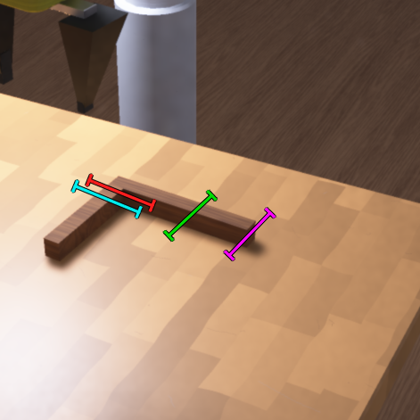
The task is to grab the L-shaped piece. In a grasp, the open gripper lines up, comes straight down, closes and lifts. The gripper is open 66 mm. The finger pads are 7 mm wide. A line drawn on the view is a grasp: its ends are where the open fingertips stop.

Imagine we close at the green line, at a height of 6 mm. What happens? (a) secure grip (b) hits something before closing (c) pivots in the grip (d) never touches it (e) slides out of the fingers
a
